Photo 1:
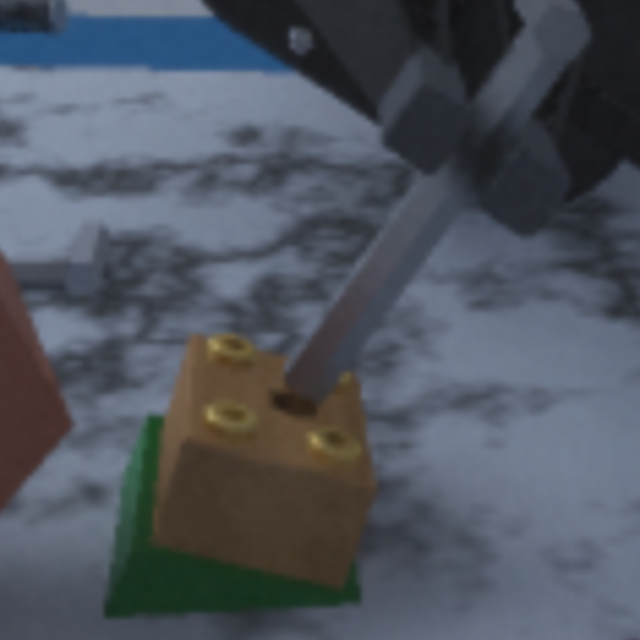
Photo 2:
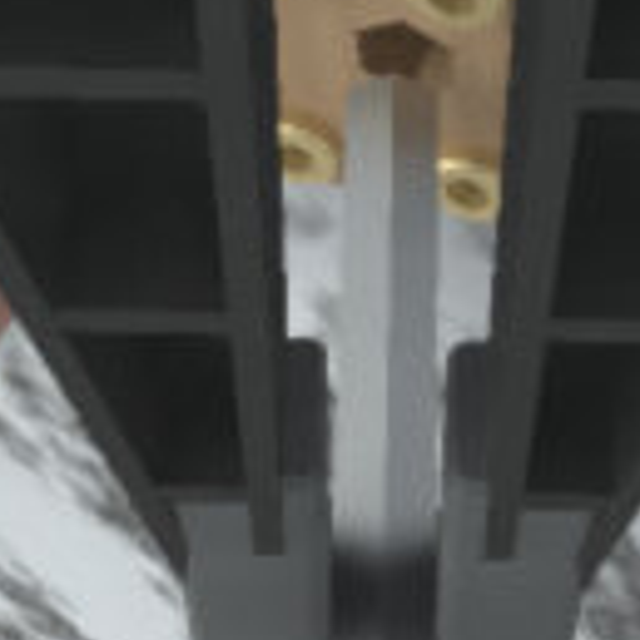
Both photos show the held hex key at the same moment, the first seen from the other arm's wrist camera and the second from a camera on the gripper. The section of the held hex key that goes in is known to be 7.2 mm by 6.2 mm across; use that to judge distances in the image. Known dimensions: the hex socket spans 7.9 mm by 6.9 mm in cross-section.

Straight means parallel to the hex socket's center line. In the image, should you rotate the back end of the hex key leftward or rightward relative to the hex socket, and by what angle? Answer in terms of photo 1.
Leftward, 16°
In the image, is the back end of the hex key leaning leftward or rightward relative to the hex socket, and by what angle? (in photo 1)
Rightward, 16°
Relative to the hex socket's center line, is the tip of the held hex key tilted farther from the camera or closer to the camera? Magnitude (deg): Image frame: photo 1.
Closer, 3°
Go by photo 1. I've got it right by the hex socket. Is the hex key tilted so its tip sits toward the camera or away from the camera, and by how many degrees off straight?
Tip toward the camera, 3°
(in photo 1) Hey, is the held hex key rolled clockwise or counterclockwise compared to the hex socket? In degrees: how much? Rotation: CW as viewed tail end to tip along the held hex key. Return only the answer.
Clockwise, 5°
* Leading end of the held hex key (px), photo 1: [301, 388]
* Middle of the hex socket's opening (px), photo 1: [295, 404]
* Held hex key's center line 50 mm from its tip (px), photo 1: [528, 69]
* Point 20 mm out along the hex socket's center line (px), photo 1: [340, 265]
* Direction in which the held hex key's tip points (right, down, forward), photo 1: [-0.56, 0.80, 0.22]
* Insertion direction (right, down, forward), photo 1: [-0.30, 0.92, 0.27]
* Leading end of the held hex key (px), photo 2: [392, 102]
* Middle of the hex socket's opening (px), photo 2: [405, 59]
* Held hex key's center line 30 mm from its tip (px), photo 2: [385, 485]
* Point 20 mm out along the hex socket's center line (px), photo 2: [312, 294]
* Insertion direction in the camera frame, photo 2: [0.30, -0.84, 0.45]
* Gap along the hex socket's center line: 3 mm
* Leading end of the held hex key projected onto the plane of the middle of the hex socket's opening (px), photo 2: [405, 69]
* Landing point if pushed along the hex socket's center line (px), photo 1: [294, 408]
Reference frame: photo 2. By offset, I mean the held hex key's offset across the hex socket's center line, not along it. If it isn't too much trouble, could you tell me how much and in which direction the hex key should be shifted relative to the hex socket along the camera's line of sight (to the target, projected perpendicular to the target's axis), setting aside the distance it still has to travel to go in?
1 mm toward the camera
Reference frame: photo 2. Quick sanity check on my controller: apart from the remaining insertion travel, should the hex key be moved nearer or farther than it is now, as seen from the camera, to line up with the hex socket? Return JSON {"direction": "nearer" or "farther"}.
{"direction": "nearer"}
